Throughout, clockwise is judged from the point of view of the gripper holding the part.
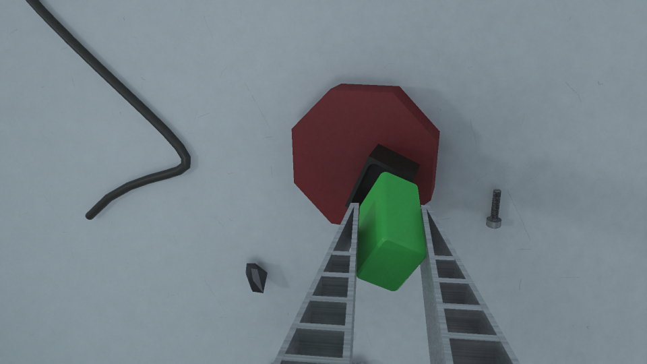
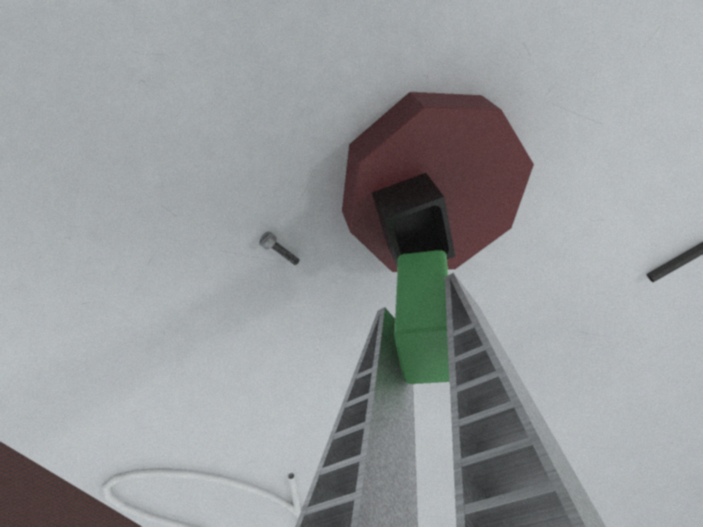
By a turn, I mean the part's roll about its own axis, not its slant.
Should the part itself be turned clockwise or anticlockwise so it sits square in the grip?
anticlockwise
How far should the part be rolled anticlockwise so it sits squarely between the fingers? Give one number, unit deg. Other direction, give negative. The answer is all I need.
+26
